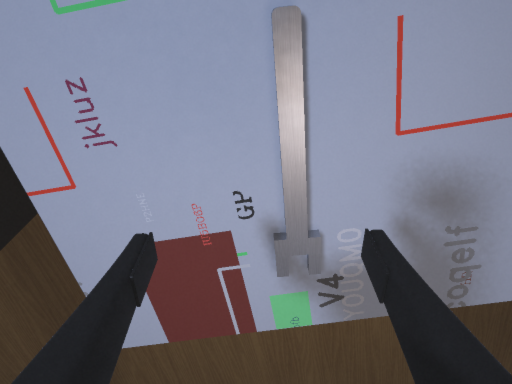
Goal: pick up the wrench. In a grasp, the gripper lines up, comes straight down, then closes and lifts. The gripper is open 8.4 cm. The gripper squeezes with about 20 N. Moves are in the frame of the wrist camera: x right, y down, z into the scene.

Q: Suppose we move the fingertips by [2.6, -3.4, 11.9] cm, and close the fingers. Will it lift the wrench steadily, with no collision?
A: Yes.

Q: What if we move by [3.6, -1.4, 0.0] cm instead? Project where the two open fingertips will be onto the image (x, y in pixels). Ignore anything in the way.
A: [245, 210] and [452, 207]

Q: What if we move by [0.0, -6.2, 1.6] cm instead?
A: [165, 103] and [351, 100]

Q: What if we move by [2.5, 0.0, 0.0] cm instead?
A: [216, 245] and [424, 242]

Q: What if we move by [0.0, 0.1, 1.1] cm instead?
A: [162, 243] and [354, 240]

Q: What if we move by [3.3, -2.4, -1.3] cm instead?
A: [235, 186] and [463, 182]

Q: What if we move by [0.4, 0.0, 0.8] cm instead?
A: [170, 243] and [366, 239]

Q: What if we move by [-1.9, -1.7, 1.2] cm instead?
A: [120, 202] and [311, 199]
